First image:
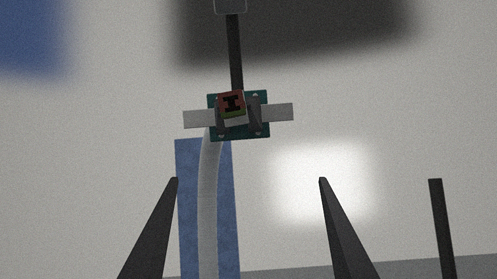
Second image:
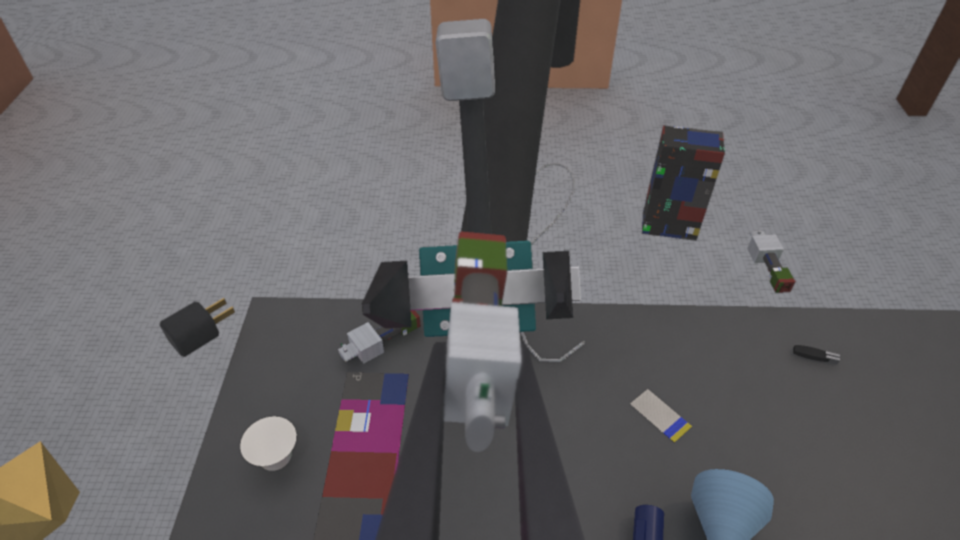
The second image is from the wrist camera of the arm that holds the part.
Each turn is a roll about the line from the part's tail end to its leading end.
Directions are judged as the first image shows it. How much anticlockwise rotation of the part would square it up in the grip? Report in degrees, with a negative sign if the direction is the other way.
-6

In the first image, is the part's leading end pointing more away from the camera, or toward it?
Toward

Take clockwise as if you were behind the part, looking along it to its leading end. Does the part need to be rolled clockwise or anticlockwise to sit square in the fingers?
Anticlockwise

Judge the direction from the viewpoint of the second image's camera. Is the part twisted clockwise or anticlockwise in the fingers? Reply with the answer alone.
Clockwise

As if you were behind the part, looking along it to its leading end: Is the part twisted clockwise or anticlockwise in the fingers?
Clockwise
